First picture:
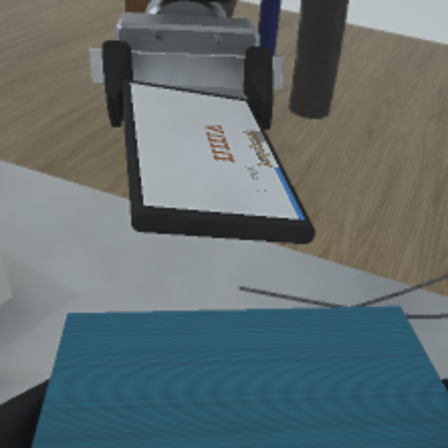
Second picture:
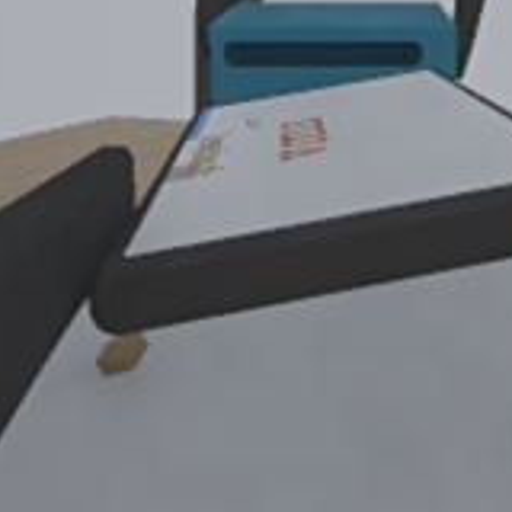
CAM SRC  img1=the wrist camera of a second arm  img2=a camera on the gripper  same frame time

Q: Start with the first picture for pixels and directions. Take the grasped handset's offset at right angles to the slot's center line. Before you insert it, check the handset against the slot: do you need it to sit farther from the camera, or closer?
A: Closer
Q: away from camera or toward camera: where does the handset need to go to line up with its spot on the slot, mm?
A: toward camera, 1.3 mm
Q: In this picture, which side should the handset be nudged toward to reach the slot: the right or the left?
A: It should be nudged toward the right.
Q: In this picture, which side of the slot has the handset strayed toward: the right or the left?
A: It has strayed toward the left.
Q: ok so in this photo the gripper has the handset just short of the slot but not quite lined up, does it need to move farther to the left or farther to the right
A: farther to the right
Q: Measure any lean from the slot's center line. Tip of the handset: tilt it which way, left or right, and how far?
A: 5° to the left
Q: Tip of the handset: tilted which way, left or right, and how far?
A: 5° to the right
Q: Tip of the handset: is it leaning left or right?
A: Right.
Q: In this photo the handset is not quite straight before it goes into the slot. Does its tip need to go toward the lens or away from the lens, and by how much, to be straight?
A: Toward the lens, 6°
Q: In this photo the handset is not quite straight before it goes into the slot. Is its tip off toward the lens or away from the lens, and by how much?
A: Away from the lens, 6°
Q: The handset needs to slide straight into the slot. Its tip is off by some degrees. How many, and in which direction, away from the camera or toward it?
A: 6 degrees, away from the camera.
